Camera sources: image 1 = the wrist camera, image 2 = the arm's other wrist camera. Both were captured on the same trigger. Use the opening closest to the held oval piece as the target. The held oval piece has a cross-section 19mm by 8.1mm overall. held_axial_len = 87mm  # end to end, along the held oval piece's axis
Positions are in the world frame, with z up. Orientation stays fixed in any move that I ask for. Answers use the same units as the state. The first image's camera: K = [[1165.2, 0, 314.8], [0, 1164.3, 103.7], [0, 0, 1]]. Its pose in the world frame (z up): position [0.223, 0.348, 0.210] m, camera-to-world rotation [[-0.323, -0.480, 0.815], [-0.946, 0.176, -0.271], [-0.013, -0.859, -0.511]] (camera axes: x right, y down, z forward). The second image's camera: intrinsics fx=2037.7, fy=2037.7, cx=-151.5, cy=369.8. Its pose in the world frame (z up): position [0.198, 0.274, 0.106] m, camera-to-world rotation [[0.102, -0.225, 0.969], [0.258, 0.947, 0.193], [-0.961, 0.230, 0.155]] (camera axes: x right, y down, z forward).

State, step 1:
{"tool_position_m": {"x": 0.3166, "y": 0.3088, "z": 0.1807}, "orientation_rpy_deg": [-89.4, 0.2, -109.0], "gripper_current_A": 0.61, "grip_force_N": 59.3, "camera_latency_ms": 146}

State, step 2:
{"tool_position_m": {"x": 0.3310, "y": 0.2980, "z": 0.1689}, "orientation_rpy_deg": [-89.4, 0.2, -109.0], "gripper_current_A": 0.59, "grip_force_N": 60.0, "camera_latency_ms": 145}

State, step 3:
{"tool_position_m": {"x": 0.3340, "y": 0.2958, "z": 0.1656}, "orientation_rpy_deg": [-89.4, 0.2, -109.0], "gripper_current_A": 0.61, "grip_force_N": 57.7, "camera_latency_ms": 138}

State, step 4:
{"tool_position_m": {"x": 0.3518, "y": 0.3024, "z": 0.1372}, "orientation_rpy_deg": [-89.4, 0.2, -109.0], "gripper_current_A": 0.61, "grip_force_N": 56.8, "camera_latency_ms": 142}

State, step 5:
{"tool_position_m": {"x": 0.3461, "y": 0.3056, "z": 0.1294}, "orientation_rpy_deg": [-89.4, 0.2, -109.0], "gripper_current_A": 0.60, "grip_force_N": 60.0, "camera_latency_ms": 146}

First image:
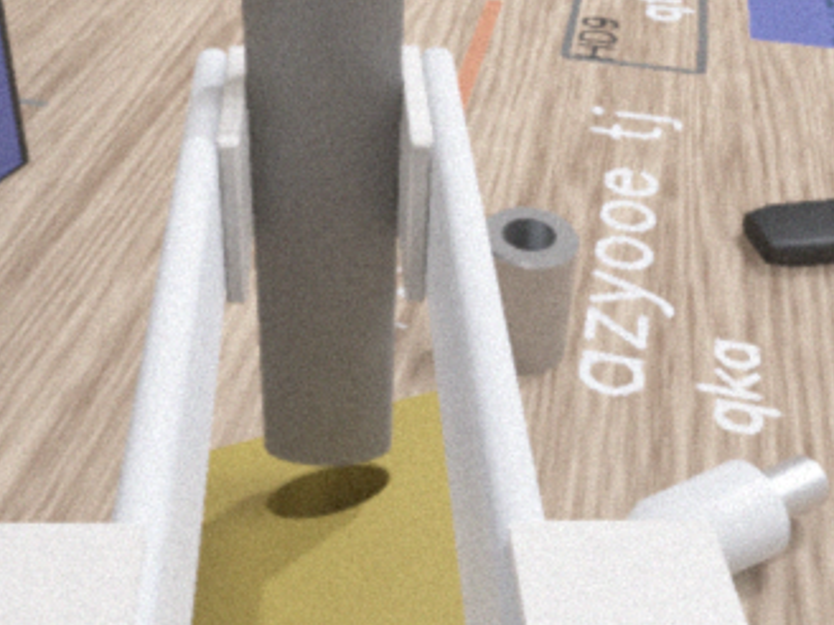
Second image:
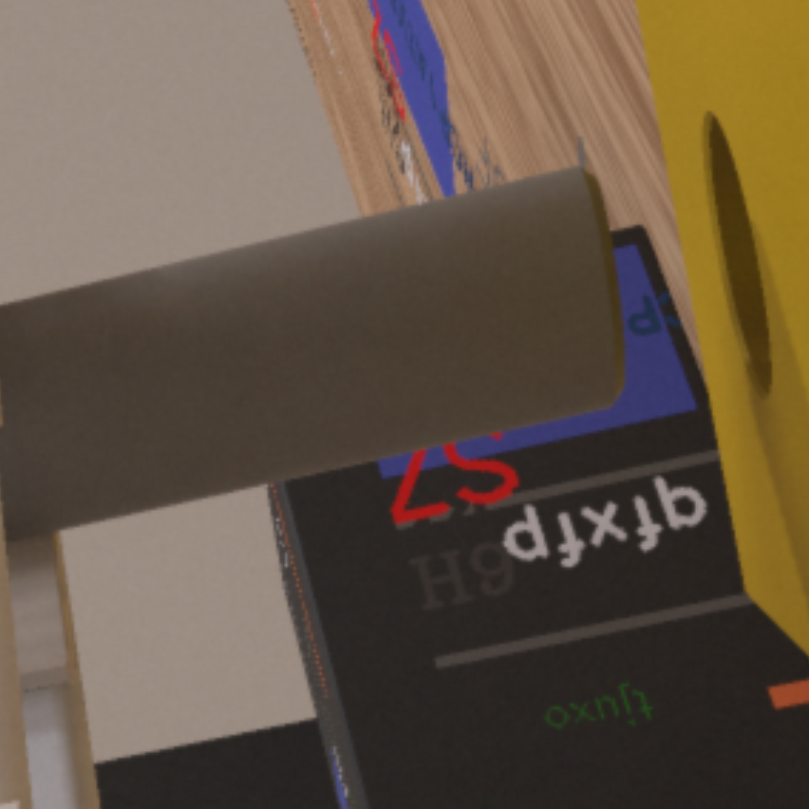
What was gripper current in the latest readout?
0.60 A
